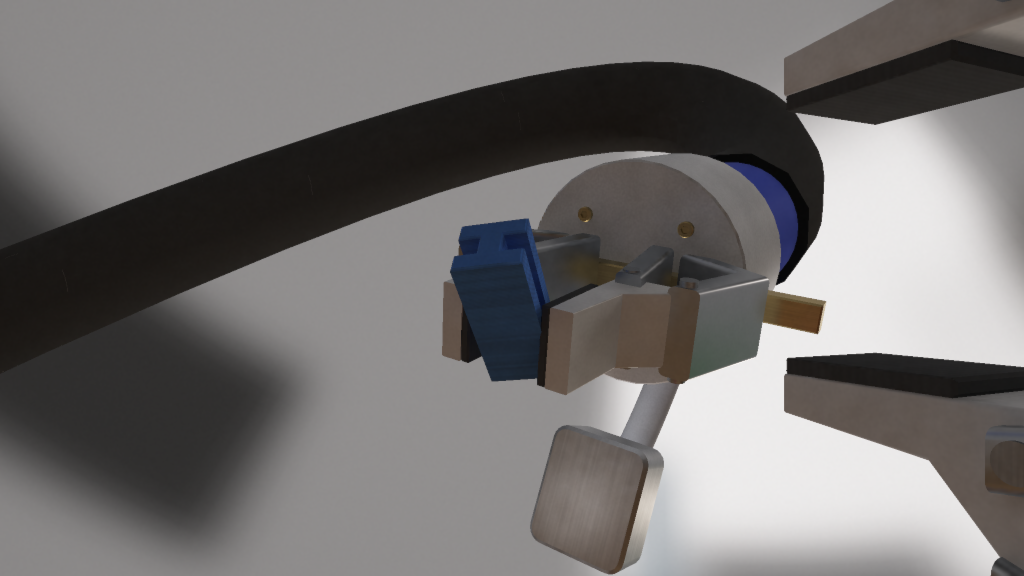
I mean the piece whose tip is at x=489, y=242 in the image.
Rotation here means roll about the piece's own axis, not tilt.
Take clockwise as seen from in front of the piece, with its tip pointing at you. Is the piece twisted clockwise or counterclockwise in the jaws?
counterclockwise

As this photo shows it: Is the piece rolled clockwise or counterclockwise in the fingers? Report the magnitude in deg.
25° counterclockwise

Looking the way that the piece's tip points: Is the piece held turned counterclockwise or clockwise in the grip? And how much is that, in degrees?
25° clockwise

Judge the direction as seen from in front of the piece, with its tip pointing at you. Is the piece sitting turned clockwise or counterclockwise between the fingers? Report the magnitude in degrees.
25° counterclockwise
